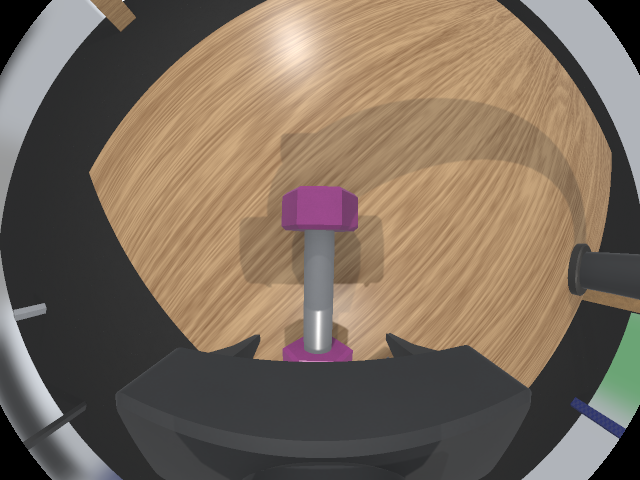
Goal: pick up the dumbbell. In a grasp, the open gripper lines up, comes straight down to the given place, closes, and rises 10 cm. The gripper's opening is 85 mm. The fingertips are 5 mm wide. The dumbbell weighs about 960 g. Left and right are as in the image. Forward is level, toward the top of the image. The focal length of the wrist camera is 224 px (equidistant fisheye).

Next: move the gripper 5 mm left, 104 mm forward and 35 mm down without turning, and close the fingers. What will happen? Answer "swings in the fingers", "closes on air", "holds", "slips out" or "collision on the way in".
slips out

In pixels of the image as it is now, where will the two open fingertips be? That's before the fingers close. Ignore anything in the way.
(264, 192) and (370, 191)
